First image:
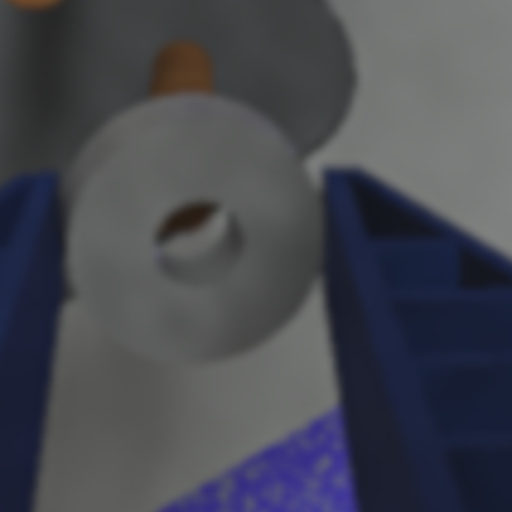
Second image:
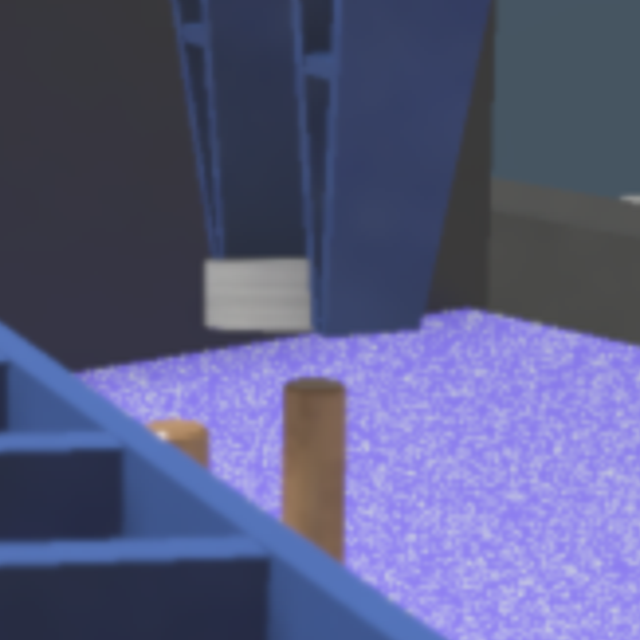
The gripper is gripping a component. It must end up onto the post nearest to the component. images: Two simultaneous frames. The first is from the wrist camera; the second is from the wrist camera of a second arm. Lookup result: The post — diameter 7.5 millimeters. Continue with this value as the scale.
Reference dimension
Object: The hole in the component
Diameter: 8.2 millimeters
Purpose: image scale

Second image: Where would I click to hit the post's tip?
(315,383)
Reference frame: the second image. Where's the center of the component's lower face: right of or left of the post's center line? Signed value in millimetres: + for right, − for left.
-1
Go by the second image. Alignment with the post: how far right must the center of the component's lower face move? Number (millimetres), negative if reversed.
1
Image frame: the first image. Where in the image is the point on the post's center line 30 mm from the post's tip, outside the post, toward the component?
(178,306)
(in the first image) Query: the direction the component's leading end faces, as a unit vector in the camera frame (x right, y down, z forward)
[-0.27, -0.36, 0.89]
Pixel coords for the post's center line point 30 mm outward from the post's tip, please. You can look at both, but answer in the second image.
(319,124)
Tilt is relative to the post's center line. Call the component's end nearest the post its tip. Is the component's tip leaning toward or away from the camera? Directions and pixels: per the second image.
It's leaning toward the camera.
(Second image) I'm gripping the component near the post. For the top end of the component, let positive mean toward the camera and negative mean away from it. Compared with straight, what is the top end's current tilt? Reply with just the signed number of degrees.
-10
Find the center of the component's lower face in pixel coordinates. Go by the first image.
(185,215)
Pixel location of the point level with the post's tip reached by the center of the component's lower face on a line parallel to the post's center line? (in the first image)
(185,195)
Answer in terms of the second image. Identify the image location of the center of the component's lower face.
(310,327)
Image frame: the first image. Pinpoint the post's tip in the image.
(179,199)
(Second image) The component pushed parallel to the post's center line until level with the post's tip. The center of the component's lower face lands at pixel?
(309,382)
